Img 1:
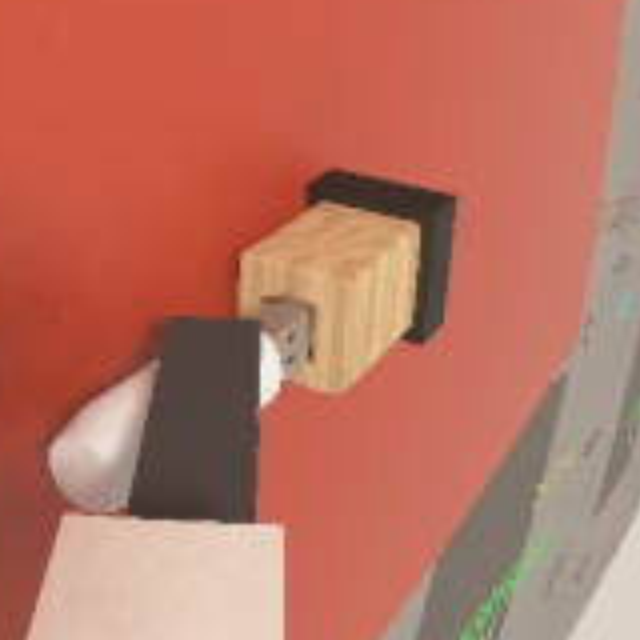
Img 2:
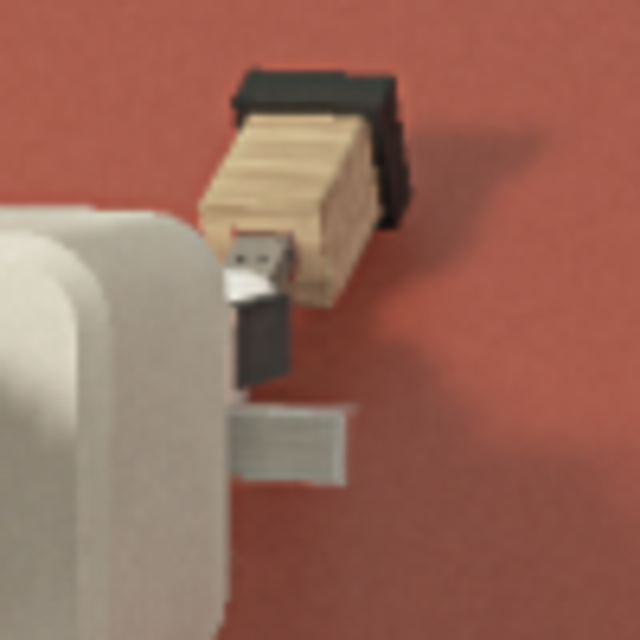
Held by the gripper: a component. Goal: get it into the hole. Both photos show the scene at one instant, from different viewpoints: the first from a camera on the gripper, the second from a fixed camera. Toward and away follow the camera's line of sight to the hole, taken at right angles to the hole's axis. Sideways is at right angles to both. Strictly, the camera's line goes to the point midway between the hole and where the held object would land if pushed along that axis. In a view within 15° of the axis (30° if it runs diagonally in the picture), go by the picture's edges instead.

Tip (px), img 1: (288, 327)
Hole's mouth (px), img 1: (289, 326)
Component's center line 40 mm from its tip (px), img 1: (113, 453)
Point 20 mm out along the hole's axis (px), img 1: (214, 385)
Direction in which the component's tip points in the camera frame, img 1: [0.53, -0.20, 0.83]
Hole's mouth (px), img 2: (267, 255)
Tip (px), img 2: (267, 256)
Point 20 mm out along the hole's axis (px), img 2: (227, 331)
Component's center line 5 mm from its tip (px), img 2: (257, 275)
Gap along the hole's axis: 0 mm
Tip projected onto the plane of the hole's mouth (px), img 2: (267, 255)
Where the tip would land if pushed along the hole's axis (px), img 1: (289, 326)

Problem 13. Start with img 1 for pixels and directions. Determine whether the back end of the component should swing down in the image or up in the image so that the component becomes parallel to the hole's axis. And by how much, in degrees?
Down, 1.3 degrees

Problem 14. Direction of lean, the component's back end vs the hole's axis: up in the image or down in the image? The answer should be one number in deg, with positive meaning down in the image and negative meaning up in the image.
-1.3

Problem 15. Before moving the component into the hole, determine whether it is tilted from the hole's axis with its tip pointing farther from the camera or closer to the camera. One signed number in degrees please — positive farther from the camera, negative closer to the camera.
-0.8
